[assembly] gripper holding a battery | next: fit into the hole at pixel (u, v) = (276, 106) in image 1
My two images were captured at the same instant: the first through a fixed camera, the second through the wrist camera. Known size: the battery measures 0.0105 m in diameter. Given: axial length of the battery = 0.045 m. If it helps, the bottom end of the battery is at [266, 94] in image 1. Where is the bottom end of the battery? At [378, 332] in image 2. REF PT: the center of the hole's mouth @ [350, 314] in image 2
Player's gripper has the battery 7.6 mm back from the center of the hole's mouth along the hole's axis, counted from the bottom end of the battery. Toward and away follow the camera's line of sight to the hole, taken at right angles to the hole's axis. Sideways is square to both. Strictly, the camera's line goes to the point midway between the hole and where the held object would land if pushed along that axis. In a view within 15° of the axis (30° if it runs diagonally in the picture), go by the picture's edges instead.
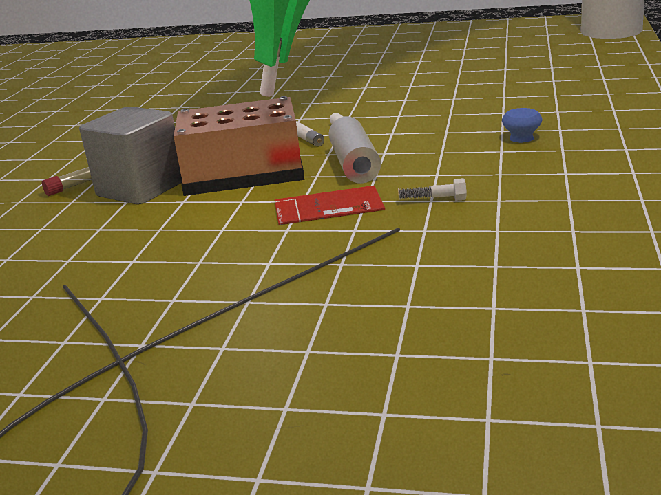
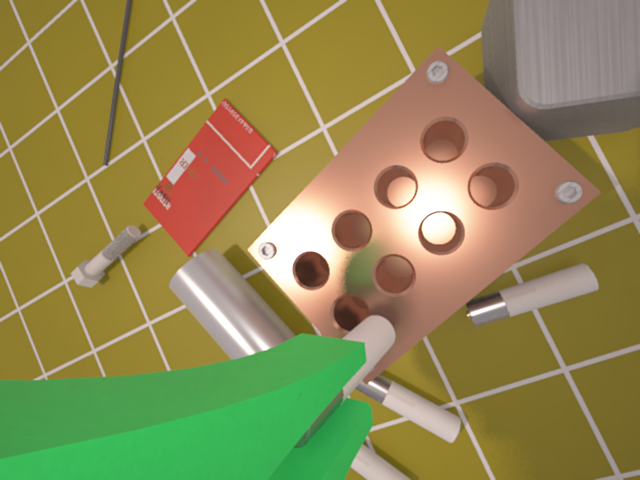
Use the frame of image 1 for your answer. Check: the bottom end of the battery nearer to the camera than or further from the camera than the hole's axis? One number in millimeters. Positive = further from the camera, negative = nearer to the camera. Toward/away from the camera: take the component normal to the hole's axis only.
9
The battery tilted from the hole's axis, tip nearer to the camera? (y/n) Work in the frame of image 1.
No
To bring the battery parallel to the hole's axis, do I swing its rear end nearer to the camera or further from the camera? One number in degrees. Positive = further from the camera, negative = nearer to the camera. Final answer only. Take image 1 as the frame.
6
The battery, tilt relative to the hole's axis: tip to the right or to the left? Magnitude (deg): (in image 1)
Left, 15°
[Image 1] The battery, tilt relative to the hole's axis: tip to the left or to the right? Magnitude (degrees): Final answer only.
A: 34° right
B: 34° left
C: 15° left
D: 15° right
C
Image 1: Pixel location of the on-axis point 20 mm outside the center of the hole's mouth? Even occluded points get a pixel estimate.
[272, 80]
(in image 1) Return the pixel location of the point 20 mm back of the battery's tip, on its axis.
[270, 68]
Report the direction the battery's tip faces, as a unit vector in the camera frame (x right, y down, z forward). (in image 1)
[-0.18, 0.84, 0.52]
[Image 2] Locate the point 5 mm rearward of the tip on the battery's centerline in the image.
[371, 339]
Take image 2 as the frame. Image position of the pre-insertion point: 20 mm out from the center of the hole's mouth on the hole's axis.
[334, 335]
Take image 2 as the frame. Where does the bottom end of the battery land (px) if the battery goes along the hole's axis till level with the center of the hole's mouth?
[382, 324]
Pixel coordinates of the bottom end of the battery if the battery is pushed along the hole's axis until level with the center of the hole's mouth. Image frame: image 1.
[267, 103]
